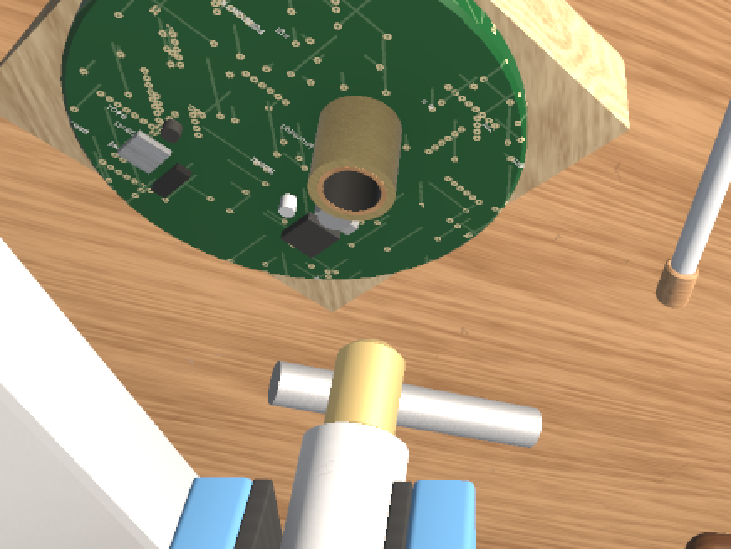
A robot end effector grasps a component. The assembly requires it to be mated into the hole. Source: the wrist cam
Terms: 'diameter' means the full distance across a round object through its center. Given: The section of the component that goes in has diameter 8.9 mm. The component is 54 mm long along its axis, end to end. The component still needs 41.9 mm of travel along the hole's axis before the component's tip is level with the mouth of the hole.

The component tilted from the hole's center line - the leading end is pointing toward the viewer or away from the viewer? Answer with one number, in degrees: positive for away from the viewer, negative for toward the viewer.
-4

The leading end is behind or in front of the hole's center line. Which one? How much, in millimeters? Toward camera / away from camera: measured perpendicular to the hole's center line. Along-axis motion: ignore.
15 mm in front

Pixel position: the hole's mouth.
(351, 191)

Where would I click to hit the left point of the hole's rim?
(322, 187)

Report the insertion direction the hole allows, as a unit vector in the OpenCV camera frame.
[0.01, -0.81, 0.58]

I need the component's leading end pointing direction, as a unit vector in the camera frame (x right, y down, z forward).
[0.08, -0.84, 0.54]

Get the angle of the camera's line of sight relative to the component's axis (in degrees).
59

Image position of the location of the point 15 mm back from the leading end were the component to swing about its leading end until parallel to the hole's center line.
(361, 452)

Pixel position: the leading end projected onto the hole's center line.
(322, 408)

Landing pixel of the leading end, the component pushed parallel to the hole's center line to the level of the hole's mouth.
(396, 128)

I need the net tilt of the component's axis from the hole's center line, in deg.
5
